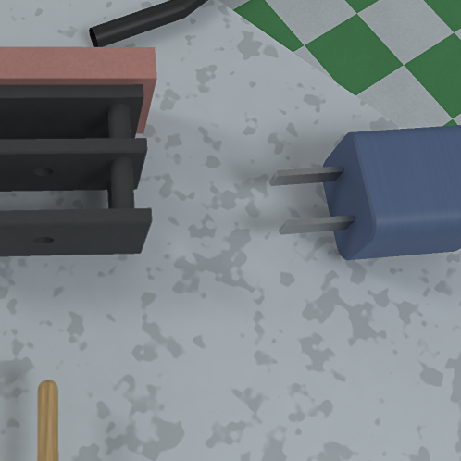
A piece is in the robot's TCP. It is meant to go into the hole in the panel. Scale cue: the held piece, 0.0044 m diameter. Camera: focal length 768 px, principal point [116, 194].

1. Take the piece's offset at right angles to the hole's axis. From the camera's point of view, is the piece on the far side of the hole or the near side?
The far side
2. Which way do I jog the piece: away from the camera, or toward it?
toward
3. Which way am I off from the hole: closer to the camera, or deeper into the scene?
Deeper into the scene.
